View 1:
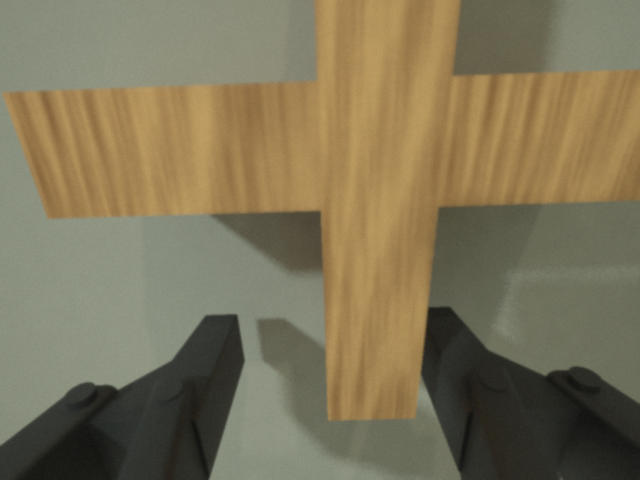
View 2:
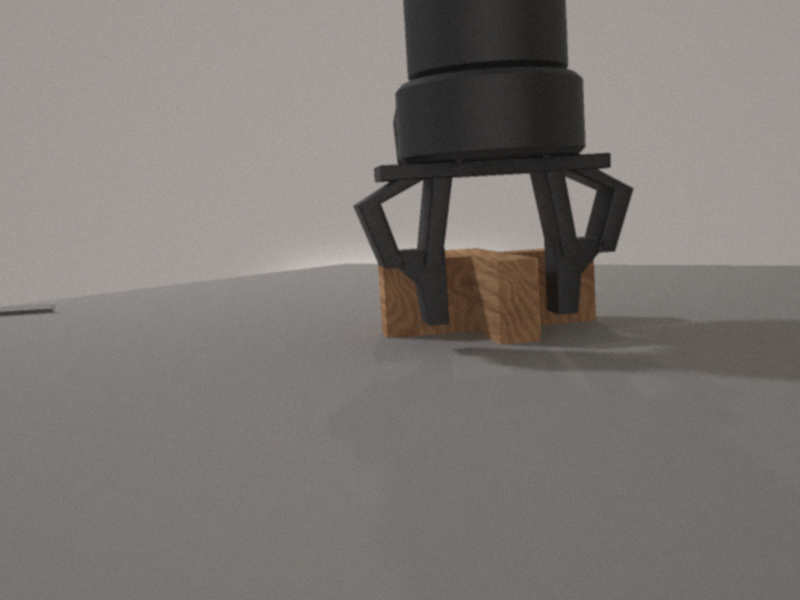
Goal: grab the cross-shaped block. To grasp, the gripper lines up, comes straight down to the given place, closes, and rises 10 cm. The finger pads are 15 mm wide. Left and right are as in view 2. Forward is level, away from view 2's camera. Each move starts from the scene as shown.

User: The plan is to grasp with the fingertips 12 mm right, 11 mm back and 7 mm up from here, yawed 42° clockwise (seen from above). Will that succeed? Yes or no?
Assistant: No

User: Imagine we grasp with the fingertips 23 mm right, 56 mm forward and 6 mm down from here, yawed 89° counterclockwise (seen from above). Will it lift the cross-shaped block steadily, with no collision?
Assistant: Yes

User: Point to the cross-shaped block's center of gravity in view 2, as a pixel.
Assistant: (487, 290)

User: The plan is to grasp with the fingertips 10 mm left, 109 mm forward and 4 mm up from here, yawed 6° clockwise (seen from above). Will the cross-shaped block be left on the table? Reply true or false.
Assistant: true

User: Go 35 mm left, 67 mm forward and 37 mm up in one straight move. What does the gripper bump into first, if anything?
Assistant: The cross-shaped block

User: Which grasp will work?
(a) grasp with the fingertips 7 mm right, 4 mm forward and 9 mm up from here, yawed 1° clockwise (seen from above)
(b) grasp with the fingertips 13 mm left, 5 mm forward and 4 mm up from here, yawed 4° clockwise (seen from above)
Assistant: (a)

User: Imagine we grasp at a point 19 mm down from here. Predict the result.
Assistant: A finger hits the table on the way in.

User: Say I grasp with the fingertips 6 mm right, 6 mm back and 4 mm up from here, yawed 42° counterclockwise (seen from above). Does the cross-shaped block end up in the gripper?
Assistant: No.
